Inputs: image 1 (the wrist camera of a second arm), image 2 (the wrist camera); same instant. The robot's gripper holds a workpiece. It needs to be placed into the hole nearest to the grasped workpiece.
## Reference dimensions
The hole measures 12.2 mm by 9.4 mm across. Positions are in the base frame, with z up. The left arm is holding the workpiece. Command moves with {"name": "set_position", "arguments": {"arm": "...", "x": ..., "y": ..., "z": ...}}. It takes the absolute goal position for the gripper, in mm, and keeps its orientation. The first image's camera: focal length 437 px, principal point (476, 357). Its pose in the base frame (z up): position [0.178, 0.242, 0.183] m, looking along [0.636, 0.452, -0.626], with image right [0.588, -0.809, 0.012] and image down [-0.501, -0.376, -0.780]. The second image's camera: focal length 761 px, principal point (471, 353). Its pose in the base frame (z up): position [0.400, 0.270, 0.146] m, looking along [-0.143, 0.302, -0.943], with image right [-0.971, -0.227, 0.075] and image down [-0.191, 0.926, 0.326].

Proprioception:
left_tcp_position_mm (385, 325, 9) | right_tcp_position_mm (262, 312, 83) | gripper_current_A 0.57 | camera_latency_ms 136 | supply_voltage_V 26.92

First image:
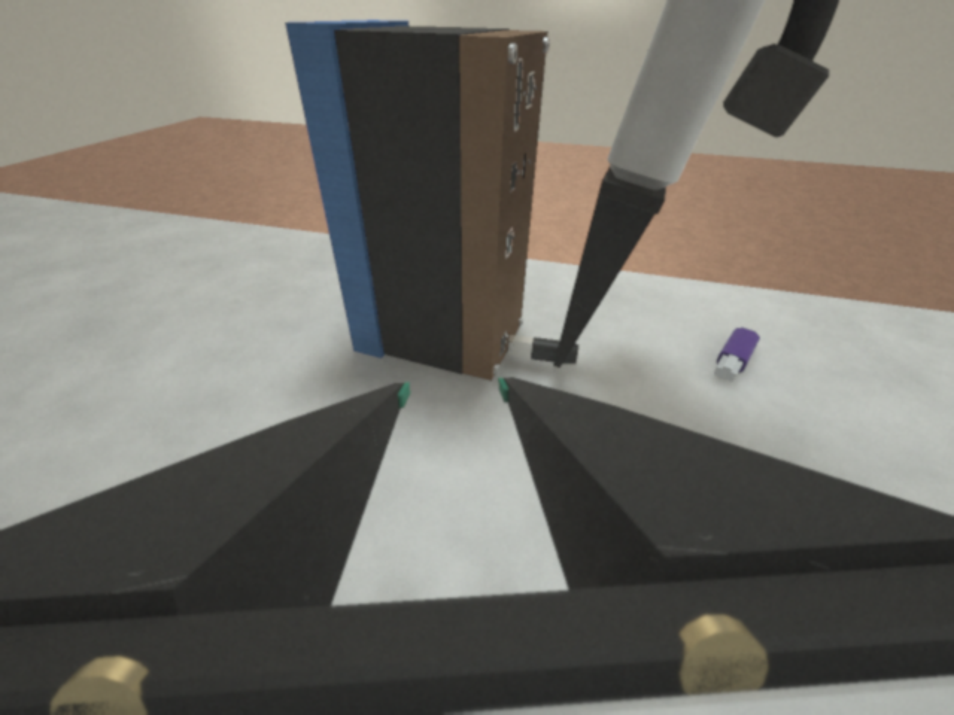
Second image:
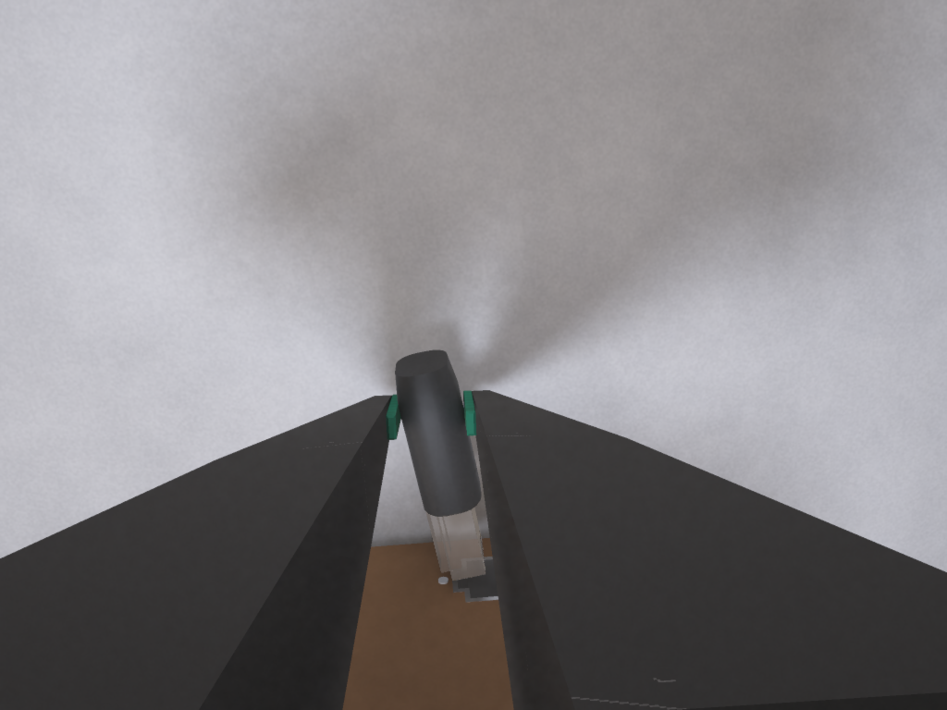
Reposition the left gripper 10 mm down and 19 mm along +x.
{"name": "set_position", "arguments": {"arm": "left", "x": 404, "y": 325, "z": -1}}
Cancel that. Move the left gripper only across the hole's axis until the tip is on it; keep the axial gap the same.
{"name": "set_position", "arguments": {"arm": "left", "x": 382, "y": 324, "z": 11}}
